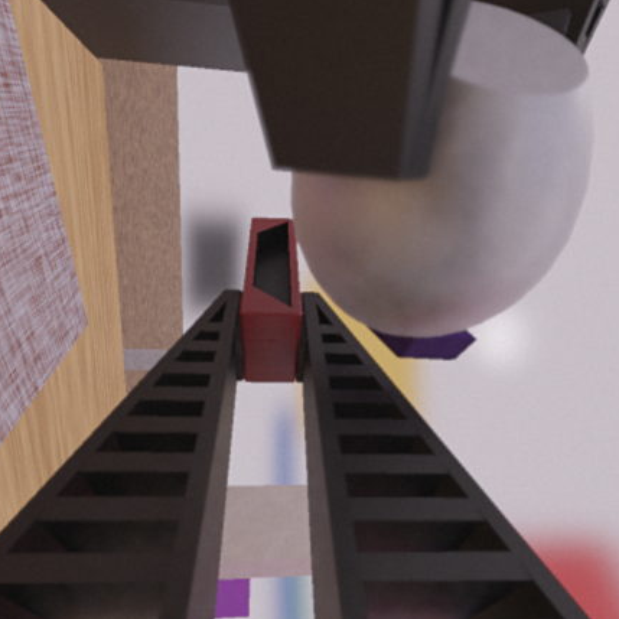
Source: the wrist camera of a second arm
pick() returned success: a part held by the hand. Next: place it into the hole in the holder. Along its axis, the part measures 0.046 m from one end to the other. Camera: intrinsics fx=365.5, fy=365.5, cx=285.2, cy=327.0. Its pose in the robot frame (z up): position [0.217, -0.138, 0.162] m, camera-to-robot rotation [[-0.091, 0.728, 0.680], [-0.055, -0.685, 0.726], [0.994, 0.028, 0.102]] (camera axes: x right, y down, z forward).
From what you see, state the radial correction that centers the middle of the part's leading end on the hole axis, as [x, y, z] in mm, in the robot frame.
[0.9, 25.9, -18.3]

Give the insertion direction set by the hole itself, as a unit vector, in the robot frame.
[1.00, 0.00, 0.05]

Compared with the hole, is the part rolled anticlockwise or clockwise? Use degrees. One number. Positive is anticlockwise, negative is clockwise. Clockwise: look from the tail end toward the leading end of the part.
38.4

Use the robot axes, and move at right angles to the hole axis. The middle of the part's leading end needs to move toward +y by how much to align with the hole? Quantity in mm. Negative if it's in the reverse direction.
26

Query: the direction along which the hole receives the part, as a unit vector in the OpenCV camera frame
[-0.04, 0.73, 0.68]

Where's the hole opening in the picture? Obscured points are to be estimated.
[272, 257]

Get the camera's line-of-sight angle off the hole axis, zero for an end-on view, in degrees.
57.6°

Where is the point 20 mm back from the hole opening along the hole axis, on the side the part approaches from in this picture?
[274, 179]

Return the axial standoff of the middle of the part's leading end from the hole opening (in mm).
5 mm

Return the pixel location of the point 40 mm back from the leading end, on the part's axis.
[457, 104]

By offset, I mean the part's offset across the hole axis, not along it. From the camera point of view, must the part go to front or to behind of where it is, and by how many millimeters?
To behind, 22 mm

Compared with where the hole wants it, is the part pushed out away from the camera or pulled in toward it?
Pulled in

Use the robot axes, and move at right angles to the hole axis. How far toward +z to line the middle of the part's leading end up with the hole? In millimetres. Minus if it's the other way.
-18

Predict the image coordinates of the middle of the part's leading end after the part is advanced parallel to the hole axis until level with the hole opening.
[362, 324]

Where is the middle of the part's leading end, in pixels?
[367, 306]

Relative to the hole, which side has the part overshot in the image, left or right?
Right

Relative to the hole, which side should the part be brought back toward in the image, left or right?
Left

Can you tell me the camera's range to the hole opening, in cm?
9.7 cm

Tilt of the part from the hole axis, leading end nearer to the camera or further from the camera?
further

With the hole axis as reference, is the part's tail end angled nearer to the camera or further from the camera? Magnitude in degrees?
nearer, 17.2°

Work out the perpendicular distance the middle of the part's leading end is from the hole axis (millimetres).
32 mm
